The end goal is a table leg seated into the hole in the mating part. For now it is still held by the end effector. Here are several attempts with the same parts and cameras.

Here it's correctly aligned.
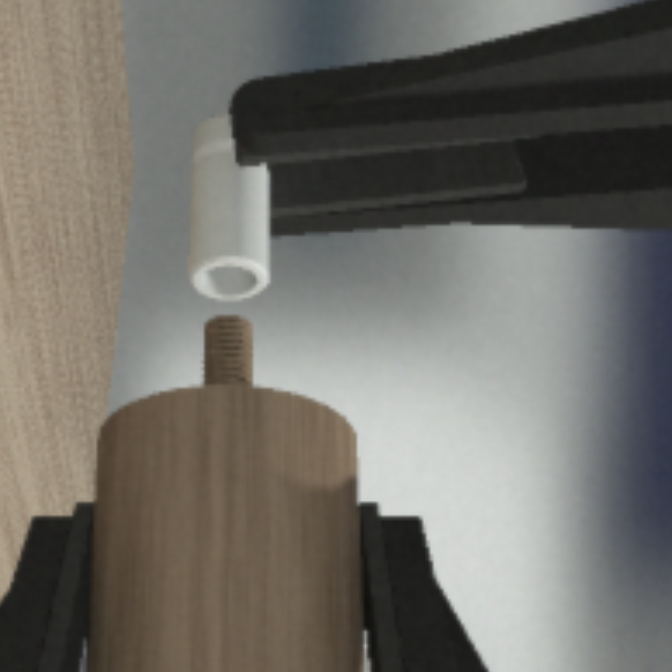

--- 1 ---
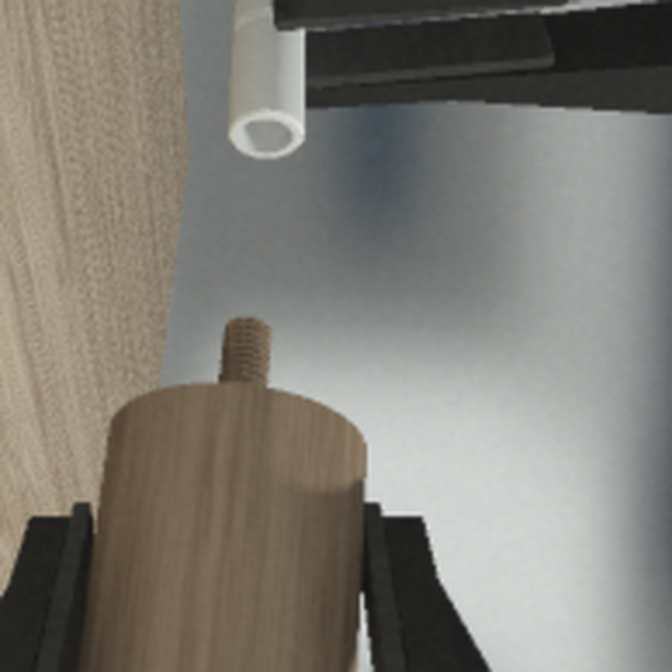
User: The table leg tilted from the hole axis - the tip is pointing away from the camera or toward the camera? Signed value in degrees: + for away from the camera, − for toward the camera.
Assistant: 1
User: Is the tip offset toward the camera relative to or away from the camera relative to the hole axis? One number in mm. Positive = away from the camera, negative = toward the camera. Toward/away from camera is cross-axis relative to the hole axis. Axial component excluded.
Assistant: 4.0
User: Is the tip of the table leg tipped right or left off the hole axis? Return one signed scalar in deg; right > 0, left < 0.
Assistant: 3
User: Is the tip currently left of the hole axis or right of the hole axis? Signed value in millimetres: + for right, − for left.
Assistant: -1.3
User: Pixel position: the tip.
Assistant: [248, 328]
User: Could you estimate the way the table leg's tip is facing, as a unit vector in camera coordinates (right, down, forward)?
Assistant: [0.09, -0.81, 0.57]

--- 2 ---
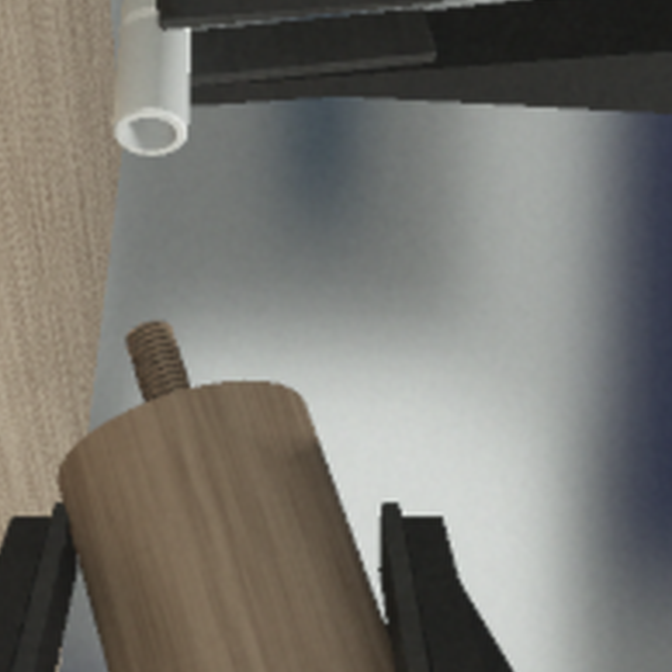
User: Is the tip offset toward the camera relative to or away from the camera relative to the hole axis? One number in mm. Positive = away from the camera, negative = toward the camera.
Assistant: 1.4
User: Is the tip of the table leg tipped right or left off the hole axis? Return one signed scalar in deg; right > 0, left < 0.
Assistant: -18
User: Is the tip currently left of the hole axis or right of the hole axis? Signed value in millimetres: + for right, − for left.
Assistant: 1.1
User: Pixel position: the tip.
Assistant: [148, 333]
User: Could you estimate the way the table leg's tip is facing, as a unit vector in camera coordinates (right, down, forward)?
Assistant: [-0.29, -0.80, 0.53]

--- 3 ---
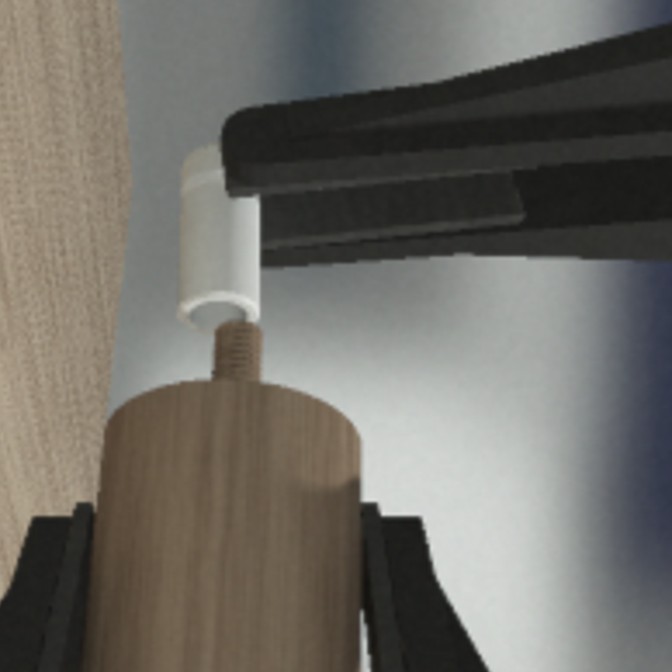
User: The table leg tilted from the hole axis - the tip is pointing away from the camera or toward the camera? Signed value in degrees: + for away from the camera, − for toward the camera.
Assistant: 3
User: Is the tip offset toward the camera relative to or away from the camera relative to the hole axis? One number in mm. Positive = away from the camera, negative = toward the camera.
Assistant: 3.2
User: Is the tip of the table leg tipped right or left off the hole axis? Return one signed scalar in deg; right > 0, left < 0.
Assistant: 2
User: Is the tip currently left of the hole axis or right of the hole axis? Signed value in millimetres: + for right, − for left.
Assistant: 2.5
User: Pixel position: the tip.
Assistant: [238, 332]
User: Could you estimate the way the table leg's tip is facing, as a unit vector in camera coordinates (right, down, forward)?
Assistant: [0.05, -0.79, 0.61]

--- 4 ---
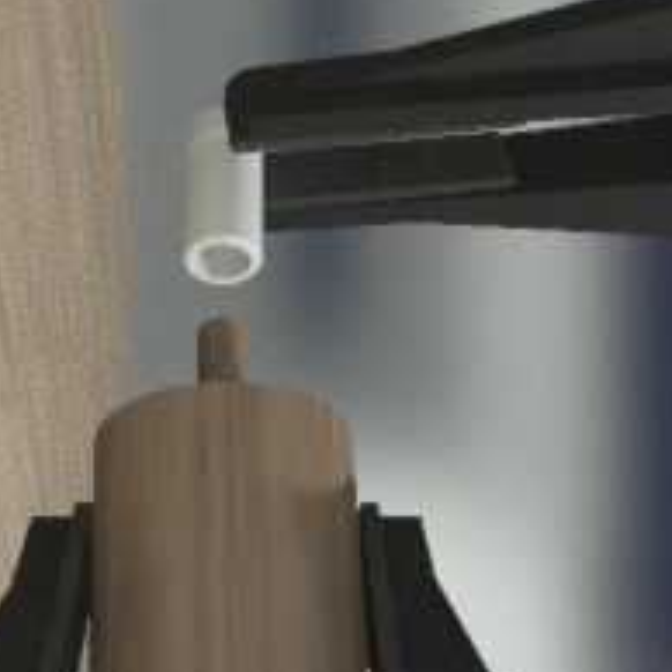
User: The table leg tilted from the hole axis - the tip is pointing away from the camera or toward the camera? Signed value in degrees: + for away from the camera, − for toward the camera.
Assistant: -3
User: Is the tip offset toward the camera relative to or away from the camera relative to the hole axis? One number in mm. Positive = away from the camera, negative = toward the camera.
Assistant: 1.6
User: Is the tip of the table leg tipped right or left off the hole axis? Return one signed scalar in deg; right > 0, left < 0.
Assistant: -2
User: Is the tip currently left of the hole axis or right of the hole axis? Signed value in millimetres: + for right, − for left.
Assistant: 0.0
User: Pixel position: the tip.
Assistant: [221, 329]
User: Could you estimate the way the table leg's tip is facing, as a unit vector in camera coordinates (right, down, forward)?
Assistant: [-0.02, -0.80, 0.59]

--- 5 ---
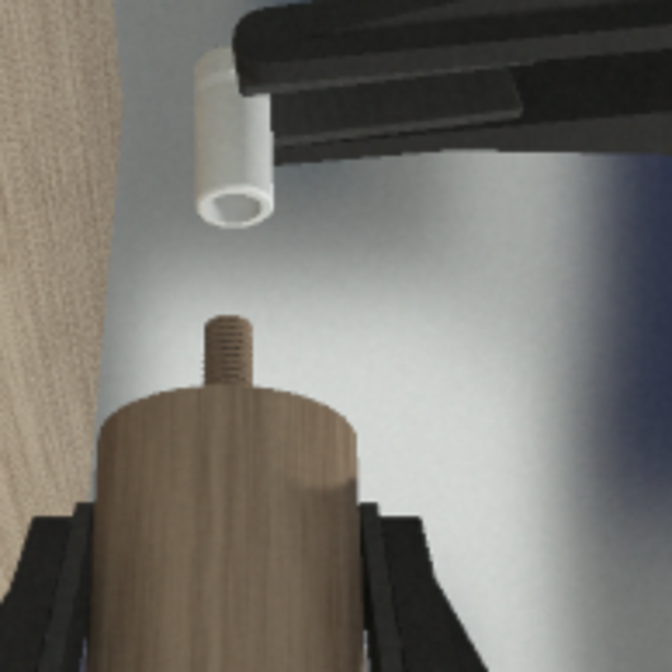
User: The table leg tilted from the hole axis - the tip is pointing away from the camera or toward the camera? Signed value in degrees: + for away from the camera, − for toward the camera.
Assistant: 3
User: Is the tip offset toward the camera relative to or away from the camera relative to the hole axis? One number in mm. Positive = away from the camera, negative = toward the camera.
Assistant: 1.2
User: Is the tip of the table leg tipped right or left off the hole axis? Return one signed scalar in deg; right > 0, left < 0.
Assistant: 1
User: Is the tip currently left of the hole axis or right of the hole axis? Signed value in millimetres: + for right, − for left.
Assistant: -0.9
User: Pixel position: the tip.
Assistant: [228, 326]
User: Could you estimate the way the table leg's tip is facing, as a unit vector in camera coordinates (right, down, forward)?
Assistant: [0.01, -0.83, 0.56]

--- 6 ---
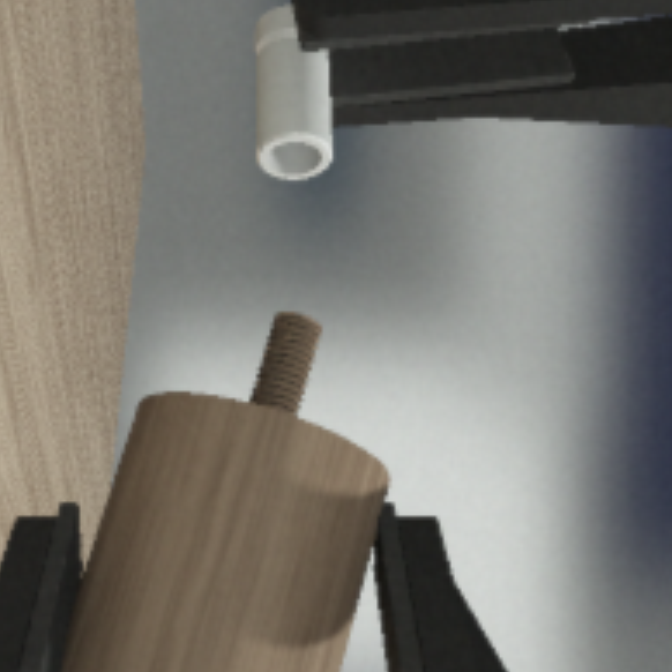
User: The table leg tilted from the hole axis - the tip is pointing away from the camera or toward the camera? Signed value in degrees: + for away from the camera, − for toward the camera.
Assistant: -8
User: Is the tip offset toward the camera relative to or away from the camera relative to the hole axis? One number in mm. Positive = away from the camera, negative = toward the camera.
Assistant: -1.3
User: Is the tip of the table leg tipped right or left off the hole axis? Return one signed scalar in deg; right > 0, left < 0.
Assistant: 17
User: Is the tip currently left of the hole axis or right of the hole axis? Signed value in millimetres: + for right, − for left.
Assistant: 0.0
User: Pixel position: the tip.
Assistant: [298, 321]
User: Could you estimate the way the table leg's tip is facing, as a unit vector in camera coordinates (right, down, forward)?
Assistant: [0.29, -0.87, 0.40]

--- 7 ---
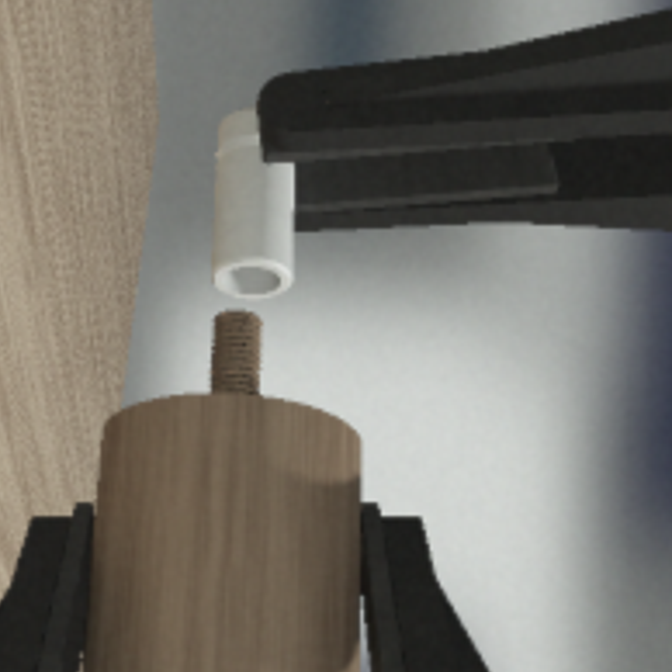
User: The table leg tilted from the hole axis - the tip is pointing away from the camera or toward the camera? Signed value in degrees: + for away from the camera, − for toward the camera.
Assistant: -2
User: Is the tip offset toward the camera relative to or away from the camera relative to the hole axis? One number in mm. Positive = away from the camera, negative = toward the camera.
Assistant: 0.7
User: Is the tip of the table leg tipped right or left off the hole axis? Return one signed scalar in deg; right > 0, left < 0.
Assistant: 1
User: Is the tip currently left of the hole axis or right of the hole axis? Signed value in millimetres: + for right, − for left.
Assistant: -1.4
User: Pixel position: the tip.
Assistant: [237, 319]
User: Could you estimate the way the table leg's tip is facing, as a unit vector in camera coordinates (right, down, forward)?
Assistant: [0.05, -0.87, 0.50]
